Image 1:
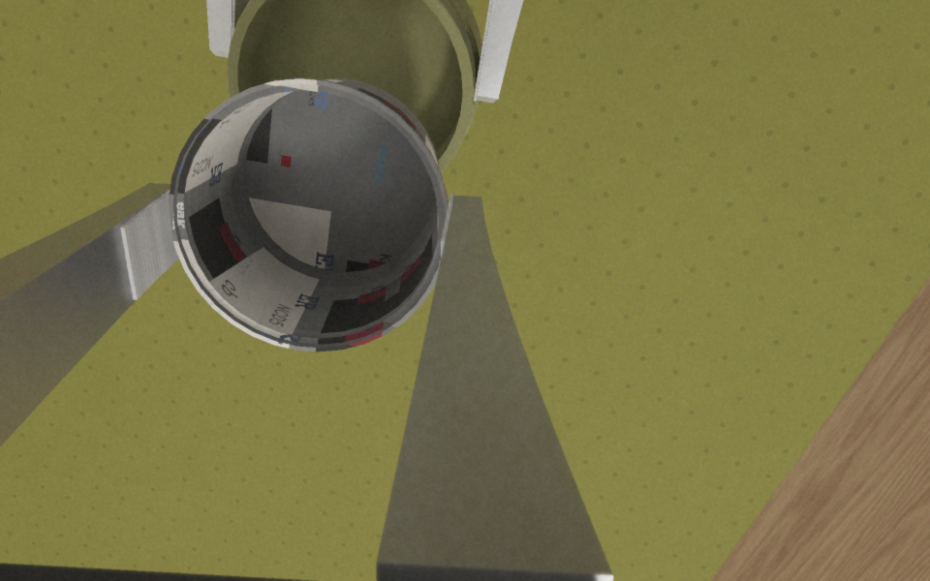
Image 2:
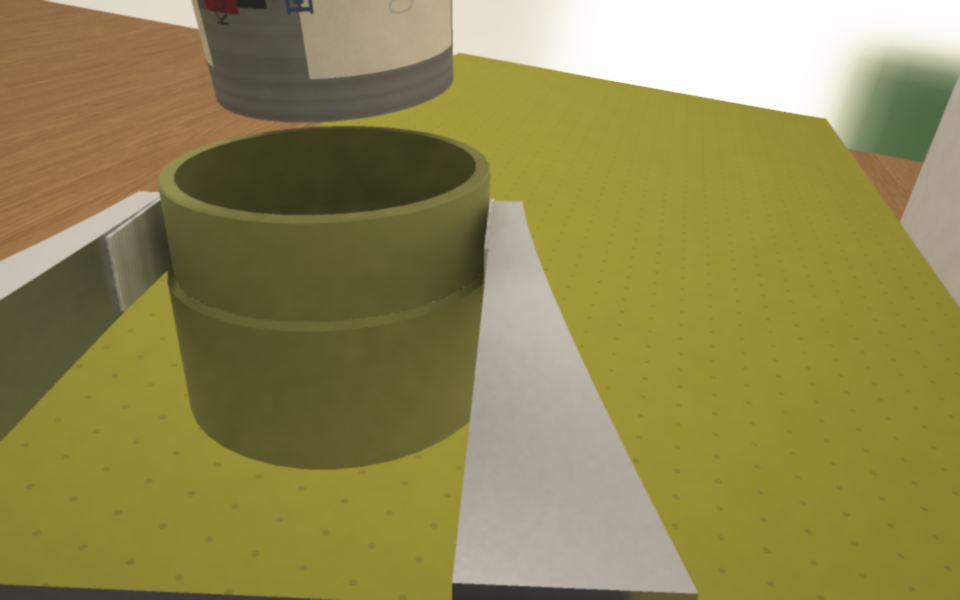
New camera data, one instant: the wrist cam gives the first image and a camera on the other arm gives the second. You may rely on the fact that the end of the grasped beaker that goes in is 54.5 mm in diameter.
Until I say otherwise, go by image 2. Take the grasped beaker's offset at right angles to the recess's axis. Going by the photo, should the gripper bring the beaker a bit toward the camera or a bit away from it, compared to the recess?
A bit toward the camera, 22.0 mm.
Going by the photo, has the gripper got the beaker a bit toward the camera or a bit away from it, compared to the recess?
A bit away from the camera, 22.0 mm.
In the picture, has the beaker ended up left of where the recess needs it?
No
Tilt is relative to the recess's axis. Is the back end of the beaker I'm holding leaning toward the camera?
Yes.
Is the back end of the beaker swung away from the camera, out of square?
No
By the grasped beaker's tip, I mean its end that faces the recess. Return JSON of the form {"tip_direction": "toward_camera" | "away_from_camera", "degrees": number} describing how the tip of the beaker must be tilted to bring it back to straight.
{"tip_direction": "toward_camera", "degrees": 5}
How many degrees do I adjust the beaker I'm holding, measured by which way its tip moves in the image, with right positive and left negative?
-4°
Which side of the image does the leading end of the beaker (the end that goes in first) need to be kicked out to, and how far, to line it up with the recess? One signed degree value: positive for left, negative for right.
4°
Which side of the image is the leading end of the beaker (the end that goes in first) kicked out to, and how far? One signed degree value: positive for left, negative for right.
-4°
